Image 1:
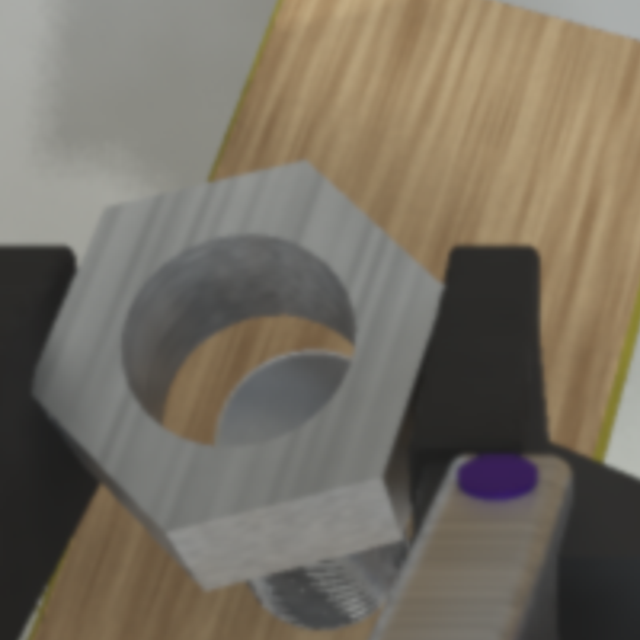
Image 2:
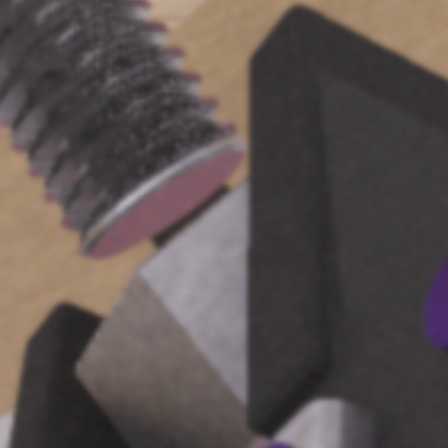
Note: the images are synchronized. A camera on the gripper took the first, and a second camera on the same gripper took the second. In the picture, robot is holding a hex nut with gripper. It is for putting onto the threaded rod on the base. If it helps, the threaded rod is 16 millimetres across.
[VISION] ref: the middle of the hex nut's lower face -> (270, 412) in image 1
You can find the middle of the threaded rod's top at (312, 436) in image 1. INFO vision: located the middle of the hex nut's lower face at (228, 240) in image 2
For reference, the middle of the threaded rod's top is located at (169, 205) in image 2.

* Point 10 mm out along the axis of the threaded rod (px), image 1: (307, 389)
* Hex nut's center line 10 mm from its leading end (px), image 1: (247, 358)
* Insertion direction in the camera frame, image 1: [-0.11, 0.39, 0.91]
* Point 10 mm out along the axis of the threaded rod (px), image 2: (240, 312)
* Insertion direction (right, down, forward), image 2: [-0.57, -0.76, 0.31]
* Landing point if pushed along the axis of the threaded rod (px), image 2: (190, 184)
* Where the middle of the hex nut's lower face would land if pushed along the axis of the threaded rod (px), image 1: (274, 436)
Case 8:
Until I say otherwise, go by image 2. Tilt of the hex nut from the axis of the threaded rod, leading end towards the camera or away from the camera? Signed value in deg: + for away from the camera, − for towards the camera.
3
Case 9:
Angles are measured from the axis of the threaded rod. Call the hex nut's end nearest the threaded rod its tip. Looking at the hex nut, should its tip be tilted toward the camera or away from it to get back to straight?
toward
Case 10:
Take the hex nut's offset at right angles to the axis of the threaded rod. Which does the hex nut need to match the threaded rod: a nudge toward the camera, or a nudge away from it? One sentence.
It needs a nudge away from the camera.
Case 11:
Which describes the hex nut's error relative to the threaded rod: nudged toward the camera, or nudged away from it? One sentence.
It's nudged toward the camera.
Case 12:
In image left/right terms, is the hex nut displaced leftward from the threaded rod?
No
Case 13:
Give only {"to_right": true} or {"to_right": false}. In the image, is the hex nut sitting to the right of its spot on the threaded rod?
{"to_right": true}
